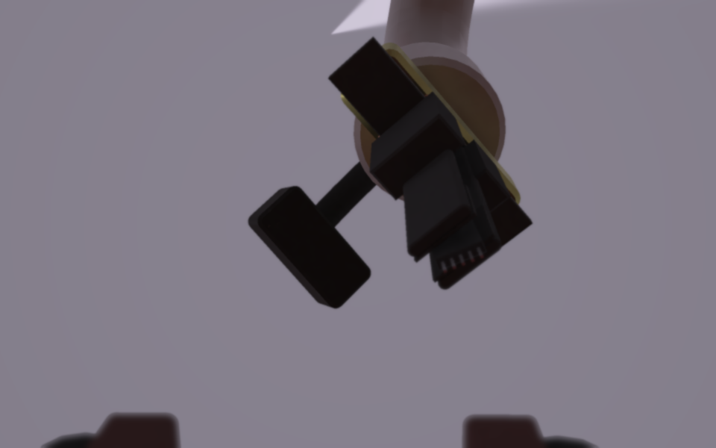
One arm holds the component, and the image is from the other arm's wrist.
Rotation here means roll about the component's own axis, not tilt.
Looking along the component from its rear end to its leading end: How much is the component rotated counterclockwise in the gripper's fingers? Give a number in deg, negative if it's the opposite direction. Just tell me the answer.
19

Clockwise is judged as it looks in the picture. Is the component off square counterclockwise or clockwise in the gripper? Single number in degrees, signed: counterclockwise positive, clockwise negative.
-19
